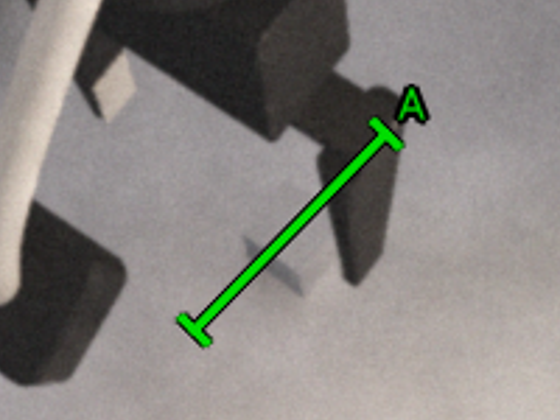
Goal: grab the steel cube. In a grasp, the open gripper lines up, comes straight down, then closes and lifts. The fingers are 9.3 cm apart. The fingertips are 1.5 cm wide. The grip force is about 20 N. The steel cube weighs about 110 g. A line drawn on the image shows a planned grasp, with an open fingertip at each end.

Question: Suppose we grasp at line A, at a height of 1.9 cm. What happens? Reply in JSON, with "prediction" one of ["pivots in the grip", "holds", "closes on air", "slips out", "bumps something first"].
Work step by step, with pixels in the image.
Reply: Open fingertips: [194, 330] and [386, 134]
Way in: clear.
The fingers overlap it by 0.5 cm from their tips.
Width at the pads: 2.5 cm
Once gripped, the pads press on it head-on.
Weight: about 110 g
Center of mass: [295, 239], 0.1 cm horizontally from the middle of where it's gripped
The pads can hold that.
Answer: {"prediction": "holds"}
